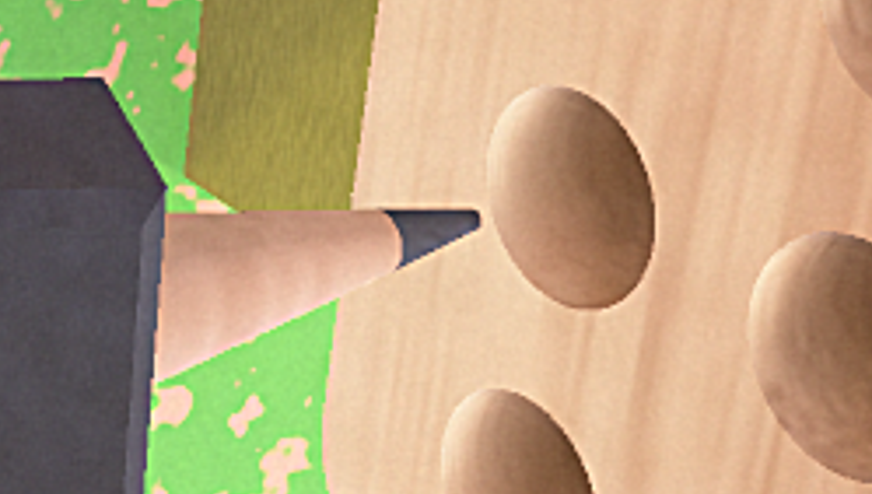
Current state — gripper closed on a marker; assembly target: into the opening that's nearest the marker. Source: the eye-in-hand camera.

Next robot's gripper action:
It's lined up and straight, so push it straight in.
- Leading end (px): (474, 219)
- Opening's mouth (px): (567, 198)
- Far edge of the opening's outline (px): (492, 215)
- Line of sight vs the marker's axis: 50.4°
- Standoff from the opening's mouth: 7.0 mm
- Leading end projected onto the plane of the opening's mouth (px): (571, 197)
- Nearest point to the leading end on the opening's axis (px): (470, 220)
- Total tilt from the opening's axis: 0.0°
